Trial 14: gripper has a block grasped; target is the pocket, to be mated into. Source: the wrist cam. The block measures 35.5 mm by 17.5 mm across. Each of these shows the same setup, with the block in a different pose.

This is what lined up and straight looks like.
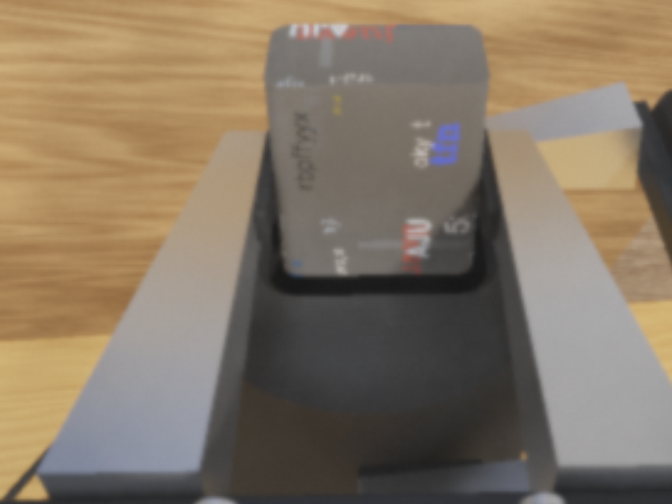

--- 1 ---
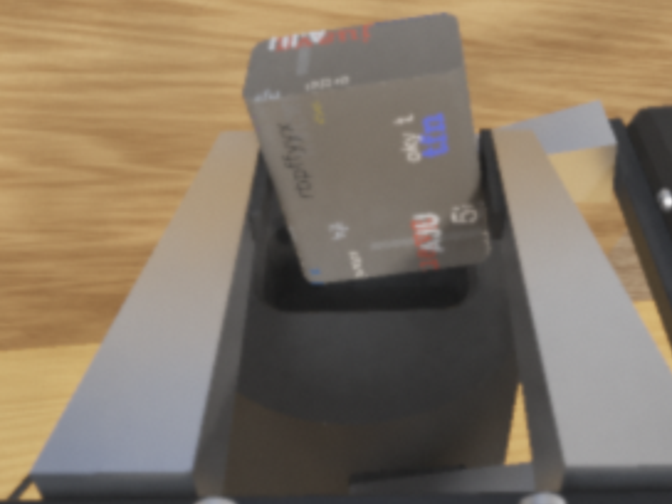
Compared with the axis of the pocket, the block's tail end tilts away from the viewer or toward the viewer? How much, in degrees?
0 degrees
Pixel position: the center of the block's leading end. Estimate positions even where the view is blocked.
[396, 238]
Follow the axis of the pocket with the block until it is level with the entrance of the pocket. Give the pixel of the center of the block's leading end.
[395, 273]

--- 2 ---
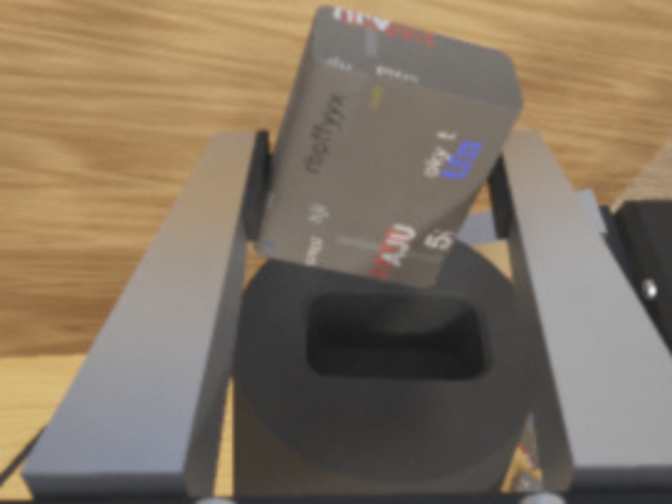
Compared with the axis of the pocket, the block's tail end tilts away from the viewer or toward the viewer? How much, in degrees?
Away, 2 degrees
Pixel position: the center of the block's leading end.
[345, 238]
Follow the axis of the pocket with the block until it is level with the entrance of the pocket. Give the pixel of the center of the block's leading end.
[330, 366]

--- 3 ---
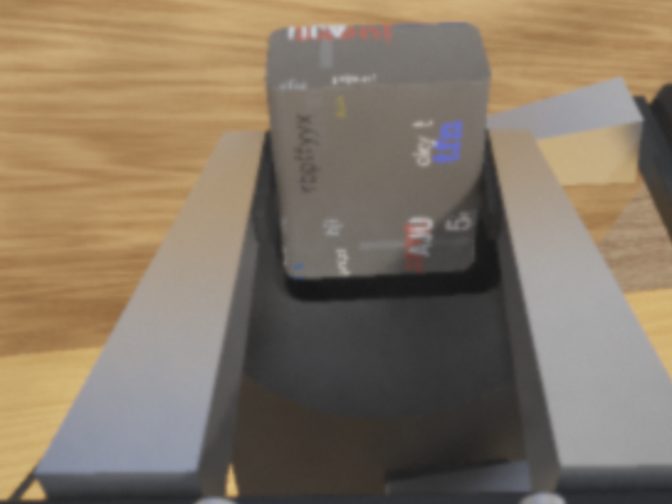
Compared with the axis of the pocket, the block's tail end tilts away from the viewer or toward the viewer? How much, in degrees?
0 degrees
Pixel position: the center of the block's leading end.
[377, 239]
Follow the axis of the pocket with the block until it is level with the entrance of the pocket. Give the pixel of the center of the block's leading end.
[377, 240]

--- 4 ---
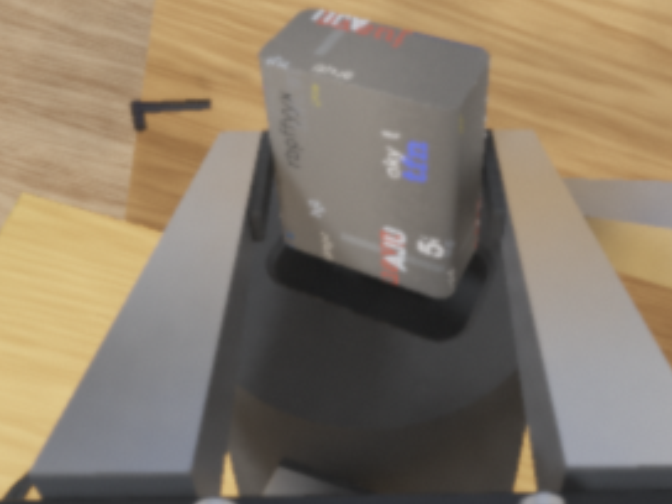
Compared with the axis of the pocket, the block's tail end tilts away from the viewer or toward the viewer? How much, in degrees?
0 degrees
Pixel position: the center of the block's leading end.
[380, 239]
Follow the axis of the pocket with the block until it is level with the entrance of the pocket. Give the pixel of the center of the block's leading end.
[380, 270]

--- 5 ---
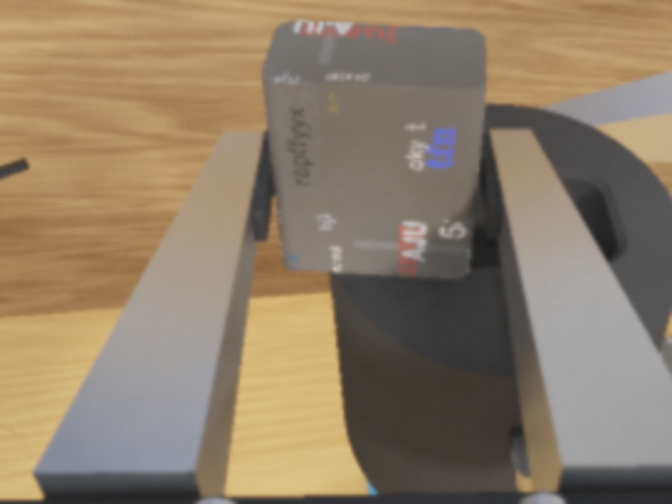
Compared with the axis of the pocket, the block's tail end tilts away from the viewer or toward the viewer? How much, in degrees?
Away, 2 degrees
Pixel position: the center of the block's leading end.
[377, 239]
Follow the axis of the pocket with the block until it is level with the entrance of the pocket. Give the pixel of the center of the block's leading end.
[378, 250]

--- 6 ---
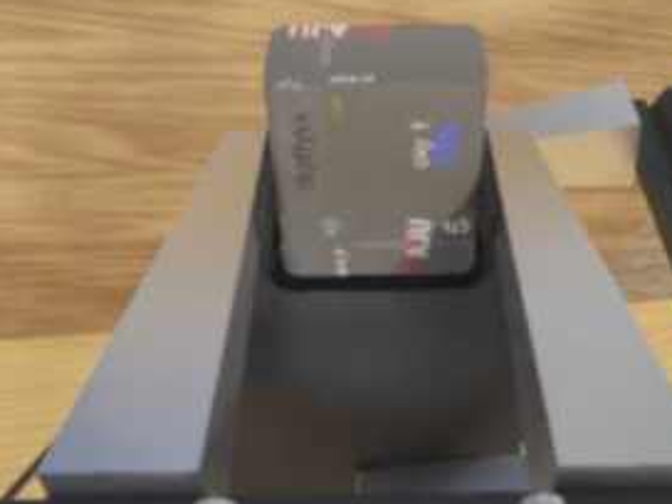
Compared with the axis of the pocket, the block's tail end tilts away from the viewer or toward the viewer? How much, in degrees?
0 degrees
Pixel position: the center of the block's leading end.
[378, 239]
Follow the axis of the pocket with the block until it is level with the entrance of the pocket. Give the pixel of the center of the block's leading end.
[378, 240]

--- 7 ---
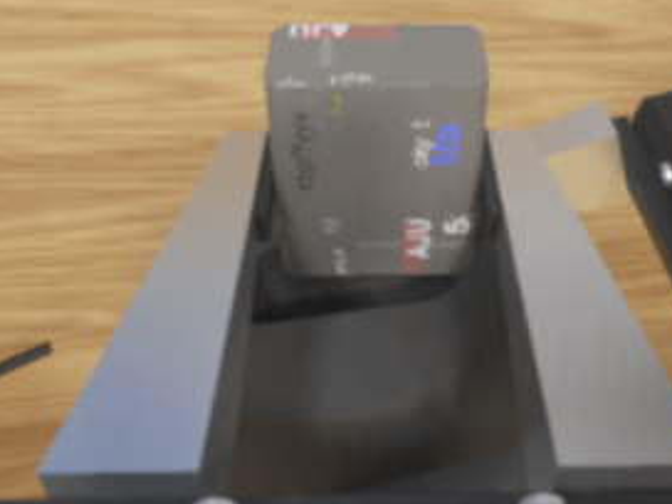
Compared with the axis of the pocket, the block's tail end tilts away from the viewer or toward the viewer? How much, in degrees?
Toward, 12 degrees
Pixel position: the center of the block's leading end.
[377, 239]
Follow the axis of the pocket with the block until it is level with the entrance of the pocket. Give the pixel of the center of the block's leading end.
[382, 258]
